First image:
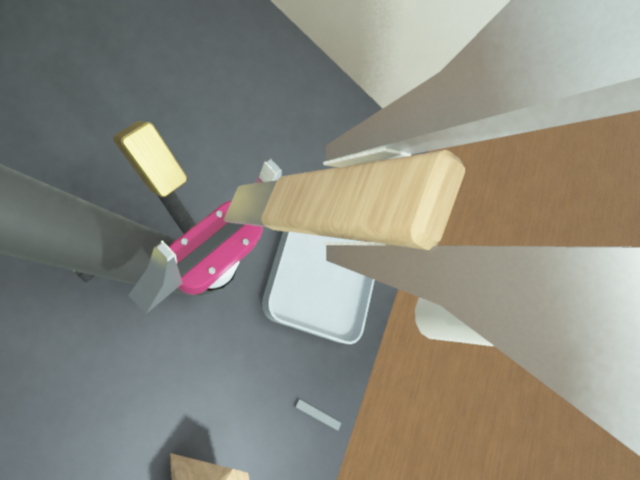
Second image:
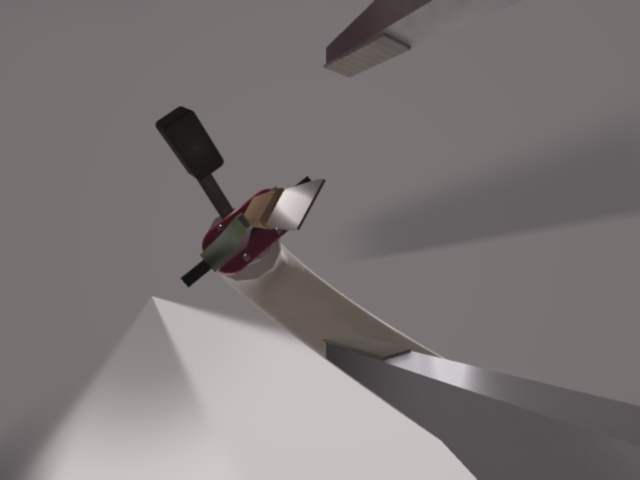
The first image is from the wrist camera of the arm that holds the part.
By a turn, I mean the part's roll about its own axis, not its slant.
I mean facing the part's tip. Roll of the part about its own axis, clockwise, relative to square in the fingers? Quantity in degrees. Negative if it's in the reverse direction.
-22
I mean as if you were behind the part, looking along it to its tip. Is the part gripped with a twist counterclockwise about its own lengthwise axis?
No
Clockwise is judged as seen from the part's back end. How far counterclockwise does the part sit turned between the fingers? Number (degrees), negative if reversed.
-22
